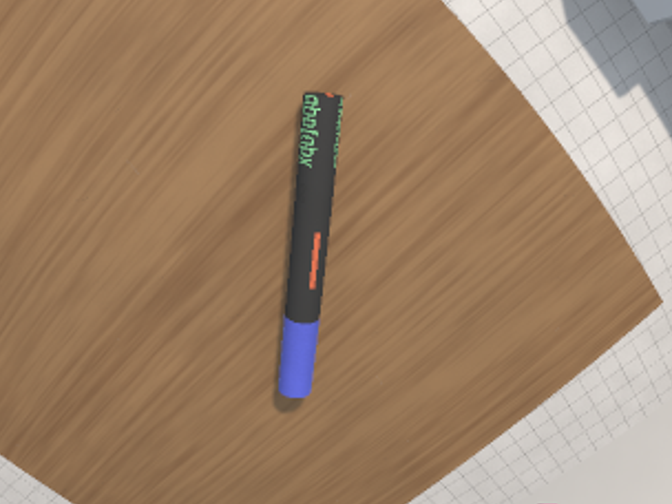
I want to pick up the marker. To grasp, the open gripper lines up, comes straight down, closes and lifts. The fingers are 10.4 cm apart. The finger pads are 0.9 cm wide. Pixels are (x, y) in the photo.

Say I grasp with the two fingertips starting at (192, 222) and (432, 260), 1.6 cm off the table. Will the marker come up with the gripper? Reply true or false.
false
